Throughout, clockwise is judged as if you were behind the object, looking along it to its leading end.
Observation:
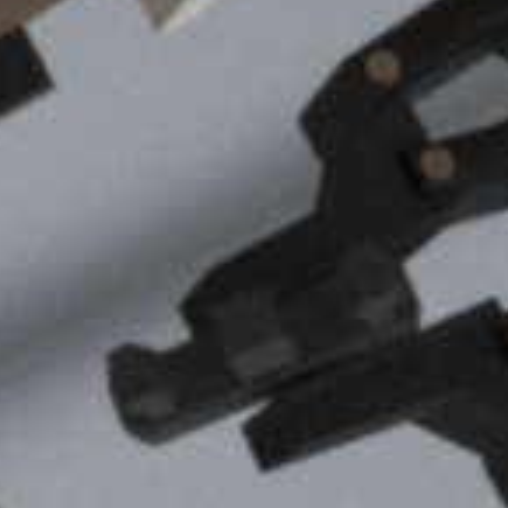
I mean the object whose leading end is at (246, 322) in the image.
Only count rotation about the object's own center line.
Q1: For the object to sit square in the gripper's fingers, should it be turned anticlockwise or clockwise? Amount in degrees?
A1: Clockwise, 4°
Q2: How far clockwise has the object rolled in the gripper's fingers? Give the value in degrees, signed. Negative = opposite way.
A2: -4
